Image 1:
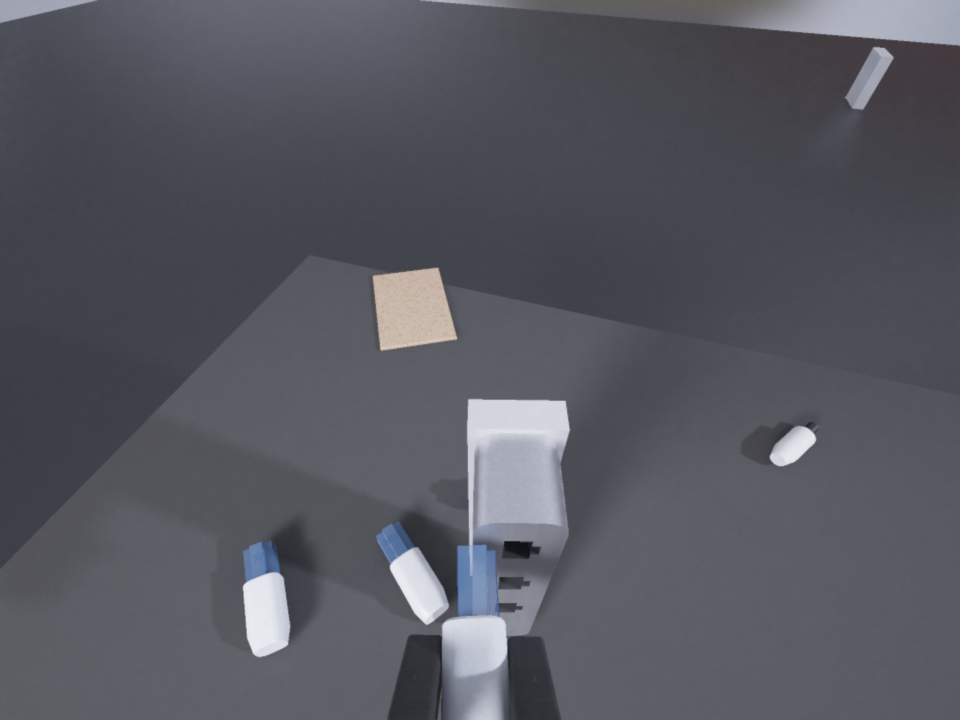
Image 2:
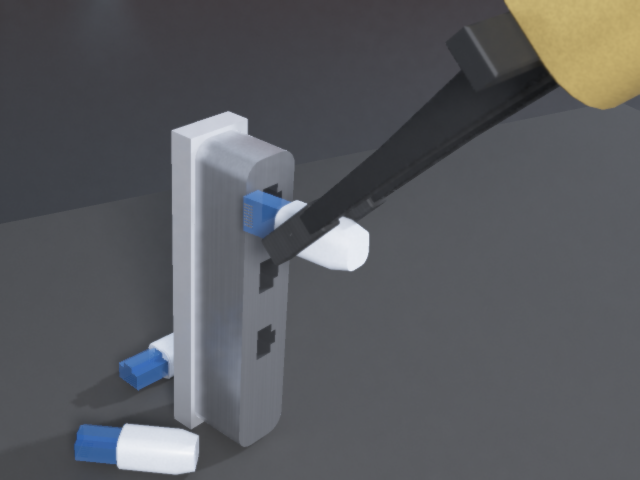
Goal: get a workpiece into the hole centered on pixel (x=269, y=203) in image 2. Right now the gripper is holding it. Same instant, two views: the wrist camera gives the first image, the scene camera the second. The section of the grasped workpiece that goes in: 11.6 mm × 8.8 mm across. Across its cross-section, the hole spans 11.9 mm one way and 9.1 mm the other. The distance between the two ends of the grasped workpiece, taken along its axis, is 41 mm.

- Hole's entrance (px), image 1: (517, 550)
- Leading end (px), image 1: (471, 554)
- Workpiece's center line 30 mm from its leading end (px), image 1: (476, 712)
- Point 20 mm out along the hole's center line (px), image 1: (521, 645)
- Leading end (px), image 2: (249, 210)
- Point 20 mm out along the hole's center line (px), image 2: (317, 224)
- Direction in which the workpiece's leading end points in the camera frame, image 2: [-0.79, -0.30, 0.54]
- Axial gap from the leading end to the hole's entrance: 1.9 mm
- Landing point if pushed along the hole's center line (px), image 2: (245, 208)
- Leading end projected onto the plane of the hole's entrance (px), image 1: (472, 546)

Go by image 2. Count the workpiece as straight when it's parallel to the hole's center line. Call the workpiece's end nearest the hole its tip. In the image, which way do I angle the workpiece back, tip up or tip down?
Tip up

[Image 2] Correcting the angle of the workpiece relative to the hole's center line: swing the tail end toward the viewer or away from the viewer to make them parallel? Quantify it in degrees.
Toward, 1°

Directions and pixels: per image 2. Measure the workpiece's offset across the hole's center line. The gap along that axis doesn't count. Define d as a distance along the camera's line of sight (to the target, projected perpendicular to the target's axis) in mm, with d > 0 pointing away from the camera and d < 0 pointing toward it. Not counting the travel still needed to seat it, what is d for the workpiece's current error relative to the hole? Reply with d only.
-10.2

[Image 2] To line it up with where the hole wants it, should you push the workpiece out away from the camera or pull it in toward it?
Push out
